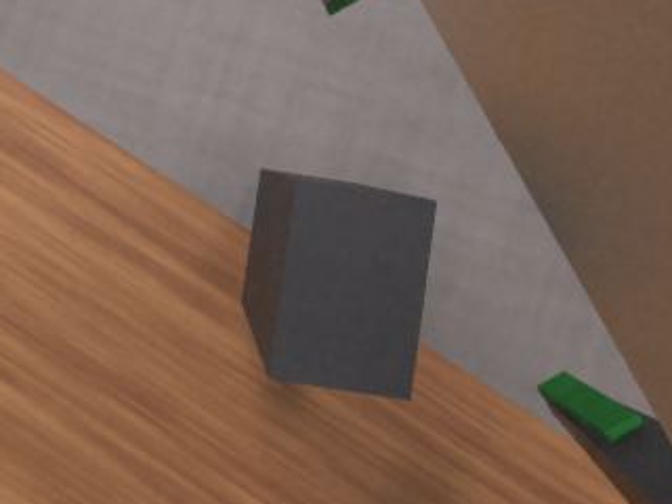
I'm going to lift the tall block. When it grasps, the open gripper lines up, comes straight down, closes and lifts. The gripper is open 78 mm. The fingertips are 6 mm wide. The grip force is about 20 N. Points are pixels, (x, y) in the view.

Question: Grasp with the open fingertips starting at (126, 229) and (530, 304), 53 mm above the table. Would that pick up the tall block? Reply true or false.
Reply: true
